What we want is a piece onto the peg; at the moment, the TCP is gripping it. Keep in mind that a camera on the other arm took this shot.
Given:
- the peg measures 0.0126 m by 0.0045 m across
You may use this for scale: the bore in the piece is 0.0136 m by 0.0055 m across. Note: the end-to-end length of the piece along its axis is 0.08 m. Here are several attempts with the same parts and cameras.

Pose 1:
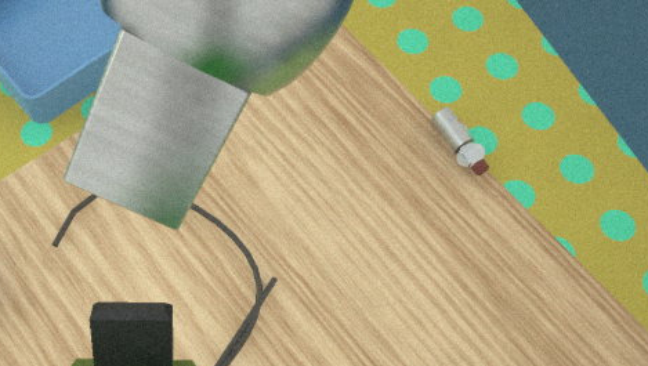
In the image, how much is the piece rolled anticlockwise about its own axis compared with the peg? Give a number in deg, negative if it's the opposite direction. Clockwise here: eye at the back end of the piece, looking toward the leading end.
-1.5
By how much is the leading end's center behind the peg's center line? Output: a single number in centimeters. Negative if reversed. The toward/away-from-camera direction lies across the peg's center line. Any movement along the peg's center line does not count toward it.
0.00
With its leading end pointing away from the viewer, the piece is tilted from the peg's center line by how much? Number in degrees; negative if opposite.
8.1
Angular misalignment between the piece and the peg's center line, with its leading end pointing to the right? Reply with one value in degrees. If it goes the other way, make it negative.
-24.3
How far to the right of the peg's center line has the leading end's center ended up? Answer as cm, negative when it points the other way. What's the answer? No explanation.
0.00
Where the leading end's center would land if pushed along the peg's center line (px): (131, 306)

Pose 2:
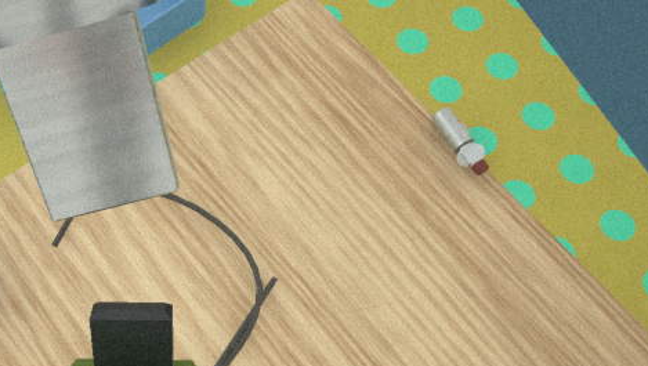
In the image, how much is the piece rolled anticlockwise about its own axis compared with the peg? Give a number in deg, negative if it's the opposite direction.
4.0
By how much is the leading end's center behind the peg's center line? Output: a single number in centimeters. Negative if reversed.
-0.48
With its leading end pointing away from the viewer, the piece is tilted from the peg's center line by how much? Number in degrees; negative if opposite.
-3.9
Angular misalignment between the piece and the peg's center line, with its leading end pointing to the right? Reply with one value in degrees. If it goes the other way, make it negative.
13.5
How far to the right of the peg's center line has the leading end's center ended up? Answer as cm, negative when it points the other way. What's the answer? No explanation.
-0.12
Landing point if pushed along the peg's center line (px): (124, 323)

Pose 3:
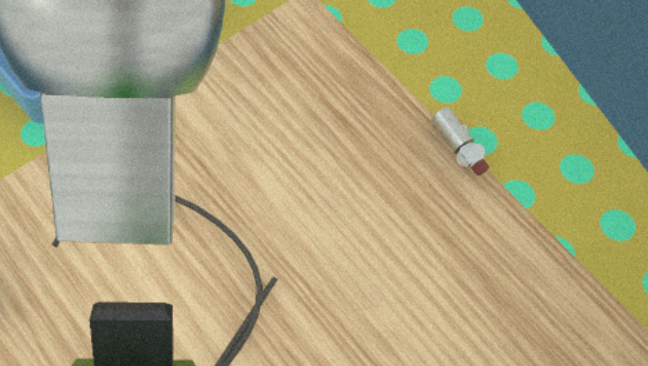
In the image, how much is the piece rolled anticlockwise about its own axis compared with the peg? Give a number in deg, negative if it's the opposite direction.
-1.2
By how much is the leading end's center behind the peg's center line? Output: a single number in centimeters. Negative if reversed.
0.31
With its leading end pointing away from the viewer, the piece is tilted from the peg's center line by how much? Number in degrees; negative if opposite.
1.3
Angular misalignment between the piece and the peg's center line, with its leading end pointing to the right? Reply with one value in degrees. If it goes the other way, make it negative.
-0.7
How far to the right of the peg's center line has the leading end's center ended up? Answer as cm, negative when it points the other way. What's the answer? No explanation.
-0.15
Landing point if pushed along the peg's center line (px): (121, 296)

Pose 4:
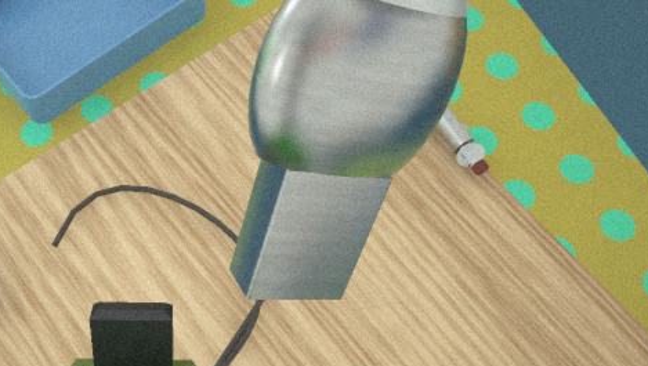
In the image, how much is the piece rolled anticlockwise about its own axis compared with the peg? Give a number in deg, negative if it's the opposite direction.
17.8
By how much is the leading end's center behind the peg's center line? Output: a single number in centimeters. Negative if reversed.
0.42
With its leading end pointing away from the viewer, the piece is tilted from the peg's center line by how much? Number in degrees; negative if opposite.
1.4
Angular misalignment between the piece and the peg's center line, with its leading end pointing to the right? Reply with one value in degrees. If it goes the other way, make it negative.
-11.6
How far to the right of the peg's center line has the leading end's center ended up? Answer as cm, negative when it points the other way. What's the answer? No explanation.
2.38
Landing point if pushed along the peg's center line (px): (283, 295)
